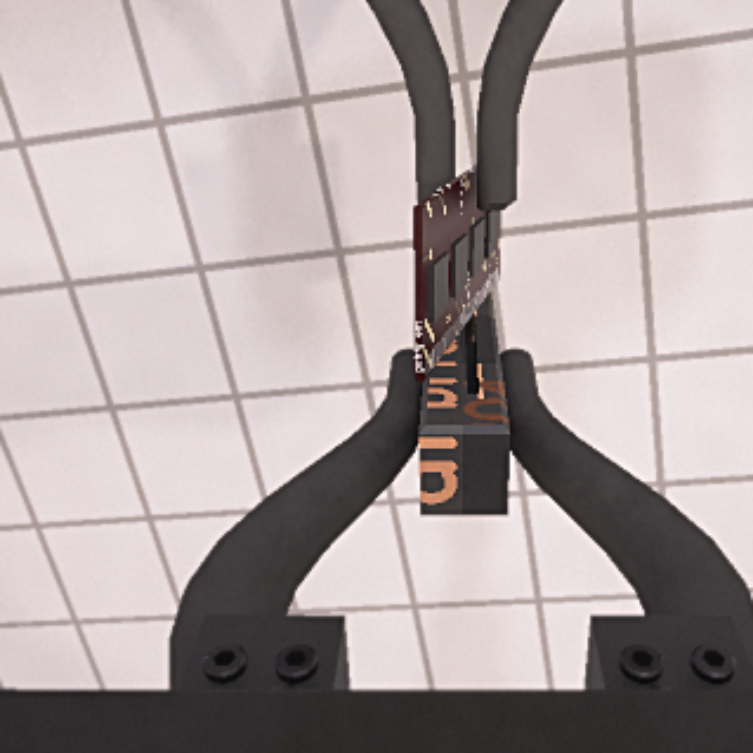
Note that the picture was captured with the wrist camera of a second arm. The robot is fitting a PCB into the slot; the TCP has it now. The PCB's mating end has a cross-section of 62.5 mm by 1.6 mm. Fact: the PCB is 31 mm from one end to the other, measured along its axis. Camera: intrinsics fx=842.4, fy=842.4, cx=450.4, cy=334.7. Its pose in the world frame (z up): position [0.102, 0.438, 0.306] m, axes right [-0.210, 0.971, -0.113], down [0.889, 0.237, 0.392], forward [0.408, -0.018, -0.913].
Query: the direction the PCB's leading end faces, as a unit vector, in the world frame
[0.98, 0.20, 0.04]
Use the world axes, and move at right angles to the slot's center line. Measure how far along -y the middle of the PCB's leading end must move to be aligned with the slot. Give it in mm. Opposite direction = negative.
-2
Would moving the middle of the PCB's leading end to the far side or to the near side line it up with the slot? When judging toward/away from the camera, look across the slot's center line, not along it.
near side
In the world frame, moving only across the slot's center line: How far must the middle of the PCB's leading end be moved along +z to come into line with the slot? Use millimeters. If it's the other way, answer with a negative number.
3
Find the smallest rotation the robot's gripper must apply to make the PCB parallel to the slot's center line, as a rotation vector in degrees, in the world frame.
[0, 0, 1]
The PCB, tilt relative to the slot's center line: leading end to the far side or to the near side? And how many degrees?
0 deg
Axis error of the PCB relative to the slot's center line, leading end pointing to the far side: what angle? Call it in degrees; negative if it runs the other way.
0
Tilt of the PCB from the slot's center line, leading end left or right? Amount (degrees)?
left, 1 deg
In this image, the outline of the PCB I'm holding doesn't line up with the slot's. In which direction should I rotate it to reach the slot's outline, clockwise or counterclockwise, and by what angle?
Counterclockwise, 15°.
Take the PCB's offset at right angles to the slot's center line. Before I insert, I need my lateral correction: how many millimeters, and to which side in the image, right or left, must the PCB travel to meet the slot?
1 mm, right
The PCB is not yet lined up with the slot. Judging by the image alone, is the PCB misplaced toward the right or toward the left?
Toward the left
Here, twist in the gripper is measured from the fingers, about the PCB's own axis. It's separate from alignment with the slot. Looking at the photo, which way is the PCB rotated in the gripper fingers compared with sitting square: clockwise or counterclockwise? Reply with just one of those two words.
clockwise
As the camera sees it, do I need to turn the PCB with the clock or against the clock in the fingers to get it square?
against
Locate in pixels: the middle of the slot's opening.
(470, 329)
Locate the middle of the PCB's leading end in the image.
(463, 322)
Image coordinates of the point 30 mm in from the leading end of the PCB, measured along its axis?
(466, 178)
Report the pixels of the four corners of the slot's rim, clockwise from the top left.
(463, 283), (472, 283), (479, 393), (467, 393)
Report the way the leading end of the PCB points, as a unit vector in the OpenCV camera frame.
[-0.01, 0.93, 0.36]
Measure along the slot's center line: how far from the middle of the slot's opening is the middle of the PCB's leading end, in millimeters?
0 mm
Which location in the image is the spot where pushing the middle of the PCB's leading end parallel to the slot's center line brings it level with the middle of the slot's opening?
(463, 323)
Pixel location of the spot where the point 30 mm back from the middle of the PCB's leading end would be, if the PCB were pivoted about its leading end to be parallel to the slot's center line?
(464, 178)
